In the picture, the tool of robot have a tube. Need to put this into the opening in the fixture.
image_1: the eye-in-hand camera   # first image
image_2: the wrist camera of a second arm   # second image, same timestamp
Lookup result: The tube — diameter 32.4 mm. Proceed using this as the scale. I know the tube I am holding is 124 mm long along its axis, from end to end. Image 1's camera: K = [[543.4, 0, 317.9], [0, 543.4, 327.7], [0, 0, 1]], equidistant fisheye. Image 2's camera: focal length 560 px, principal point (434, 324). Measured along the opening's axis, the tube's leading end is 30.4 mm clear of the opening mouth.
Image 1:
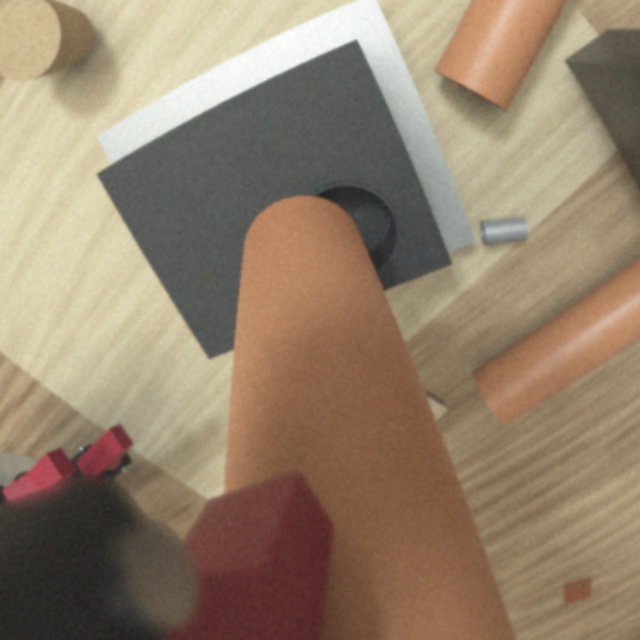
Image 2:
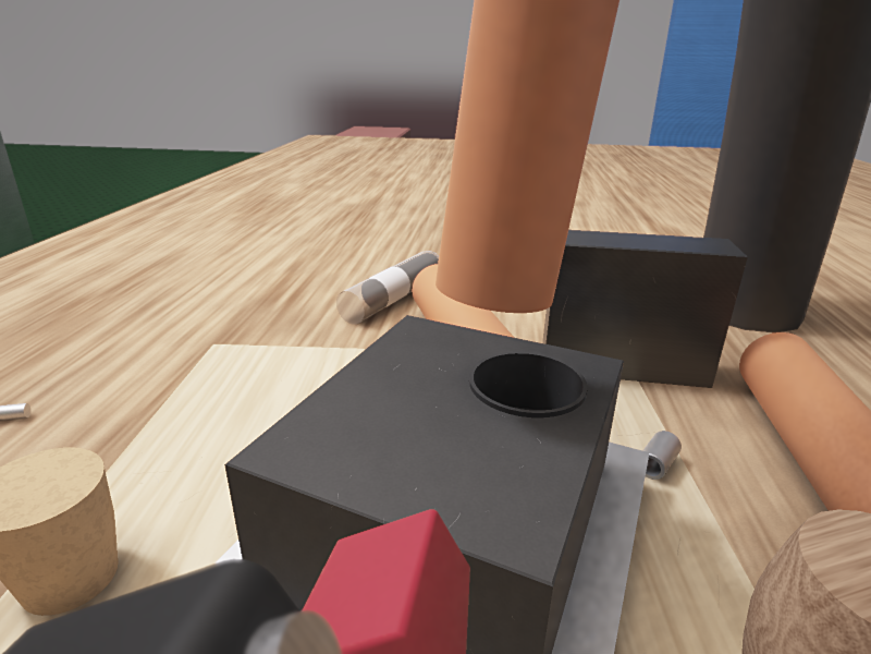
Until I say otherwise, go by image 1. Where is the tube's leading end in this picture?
(303, 252)
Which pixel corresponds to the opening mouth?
(346, 234)
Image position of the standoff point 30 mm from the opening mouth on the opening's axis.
(346, 270)
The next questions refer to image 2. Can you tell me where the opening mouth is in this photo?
(527, 379)
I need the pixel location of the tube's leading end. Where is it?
(493, 291)
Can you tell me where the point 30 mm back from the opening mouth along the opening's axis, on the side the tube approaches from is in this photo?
(537, 288)
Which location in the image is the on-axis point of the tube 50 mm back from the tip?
(528, 96)
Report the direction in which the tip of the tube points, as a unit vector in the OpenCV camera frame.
[-0.13, 0.92, 0.37]
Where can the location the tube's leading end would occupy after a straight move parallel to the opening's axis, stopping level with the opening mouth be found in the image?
(487, 385)
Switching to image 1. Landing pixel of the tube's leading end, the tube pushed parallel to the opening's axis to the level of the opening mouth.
(309, 218)
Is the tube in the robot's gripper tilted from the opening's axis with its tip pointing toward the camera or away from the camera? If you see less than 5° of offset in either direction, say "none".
none
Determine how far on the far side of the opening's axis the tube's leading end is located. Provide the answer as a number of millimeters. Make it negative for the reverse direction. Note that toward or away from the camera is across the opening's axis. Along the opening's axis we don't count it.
-4.4
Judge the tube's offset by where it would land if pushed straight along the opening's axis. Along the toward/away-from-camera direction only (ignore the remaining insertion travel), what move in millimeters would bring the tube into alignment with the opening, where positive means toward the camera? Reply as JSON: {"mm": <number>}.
{"mm": -4.4}
